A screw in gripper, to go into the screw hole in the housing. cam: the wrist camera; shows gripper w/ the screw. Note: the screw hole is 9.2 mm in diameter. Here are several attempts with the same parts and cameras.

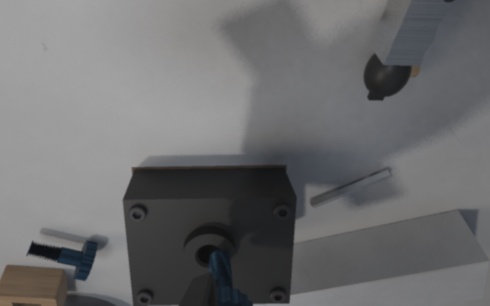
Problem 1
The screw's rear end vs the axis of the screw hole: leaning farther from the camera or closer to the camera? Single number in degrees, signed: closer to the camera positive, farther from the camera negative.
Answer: 7
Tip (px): (219, 258)

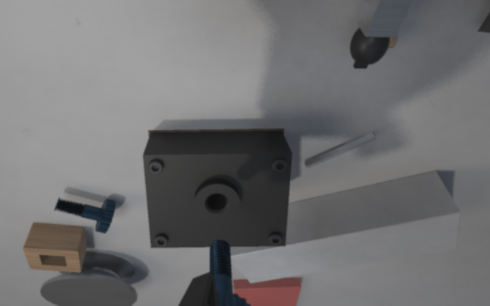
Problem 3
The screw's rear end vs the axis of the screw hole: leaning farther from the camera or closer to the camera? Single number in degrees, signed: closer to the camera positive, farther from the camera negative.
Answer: -2
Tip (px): (219, 246)

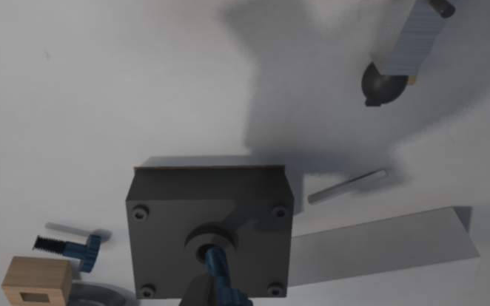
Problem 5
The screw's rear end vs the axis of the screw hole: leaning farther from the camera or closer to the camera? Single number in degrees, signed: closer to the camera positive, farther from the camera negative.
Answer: 7
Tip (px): (215, 255)

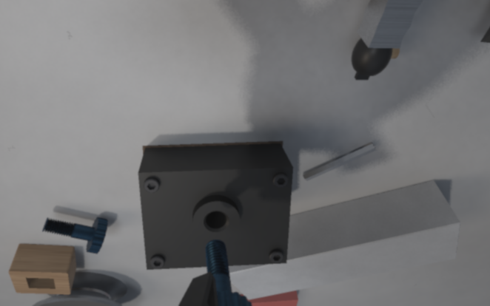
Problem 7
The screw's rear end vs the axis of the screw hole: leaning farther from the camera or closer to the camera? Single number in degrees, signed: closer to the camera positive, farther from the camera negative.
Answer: -2
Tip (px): (215, 246)

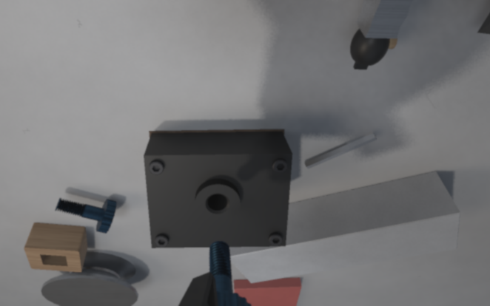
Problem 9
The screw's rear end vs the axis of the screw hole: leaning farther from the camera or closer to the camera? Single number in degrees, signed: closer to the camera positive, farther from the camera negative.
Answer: 0
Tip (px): (219, 248)

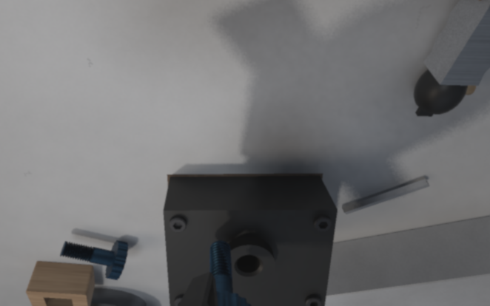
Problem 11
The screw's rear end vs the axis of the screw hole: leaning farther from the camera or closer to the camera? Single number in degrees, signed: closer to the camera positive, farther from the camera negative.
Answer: 0
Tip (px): (220, 248)

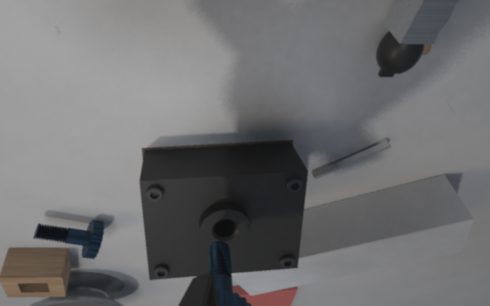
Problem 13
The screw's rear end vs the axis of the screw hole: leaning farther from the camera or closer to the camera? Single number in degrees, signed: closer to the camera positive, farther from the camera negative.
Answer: 3
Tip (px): (219, 248)
